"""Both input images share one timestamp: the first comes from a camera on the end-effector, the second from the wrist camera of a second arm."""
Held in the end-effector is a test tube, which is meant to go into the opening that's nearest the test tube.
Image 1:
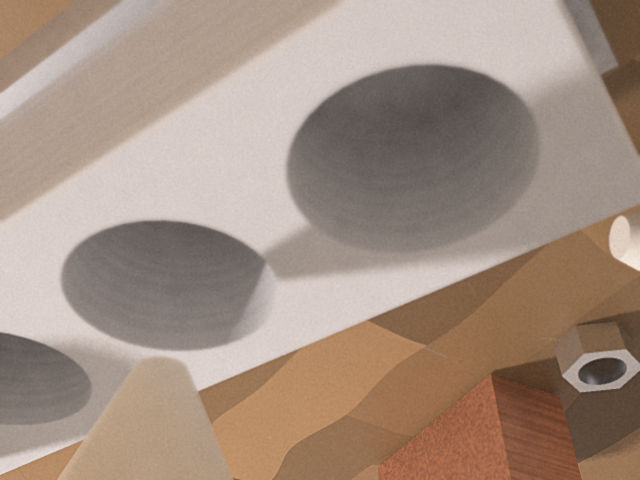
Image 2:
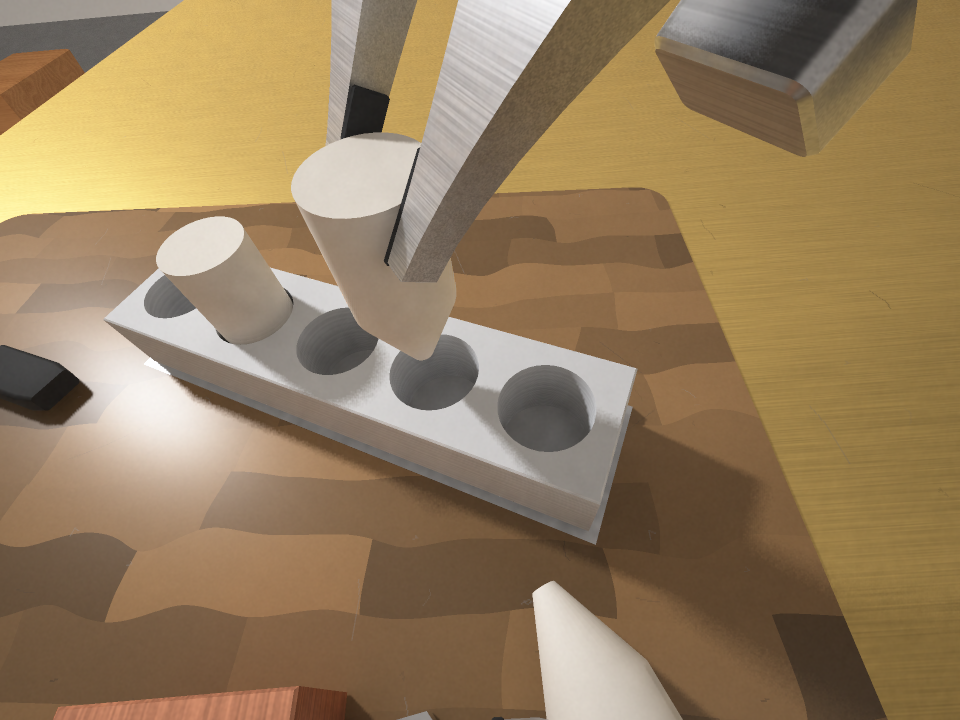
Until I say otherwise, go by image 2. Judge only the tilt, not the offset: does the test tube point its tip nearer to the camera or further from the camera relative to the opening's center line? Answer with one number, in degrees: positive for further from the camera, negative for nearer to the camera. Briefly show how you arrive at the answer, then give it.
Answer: If it were straight, the test tube would be seen about 38° from end-on
It's seen about 37° from end-on
Its tail end leans 38 - 37 = 1° nearer to the camera, so its tip points further from the camera
Answer: 1
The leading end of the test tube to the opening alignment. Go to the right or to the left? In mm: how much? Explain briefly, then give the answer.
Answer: Tip at (422, 351), opening at (434, 370)
Gap along the axis ≈ 10.3 mm
Pushed straight in, it lands at (429, 371)
Its miss has a component of 4.6 px to the left
Scale that way ≈ 3.46 px/mm
Offset = 4.6 / 3.46 = 1.3 mm
Answer: right, 1.3 mm
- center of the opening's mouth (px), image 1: (171, 292)
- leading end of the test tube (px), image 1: (161, 370)
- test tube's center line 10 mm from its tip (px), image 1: (152, 452)
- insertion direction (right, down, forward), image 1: [-0.04, -0.75, 0.66]
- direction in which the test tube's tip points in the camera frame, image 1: [-0.05, -0.75, 0.66]
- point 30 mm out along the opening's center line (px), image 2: (411, 301)
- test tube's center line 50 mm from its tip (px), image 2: (368, 191)
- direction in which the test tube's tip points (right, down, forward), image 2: [0.09, 0.55, 0.83]
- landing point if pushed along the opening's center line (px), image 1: (170, 299)
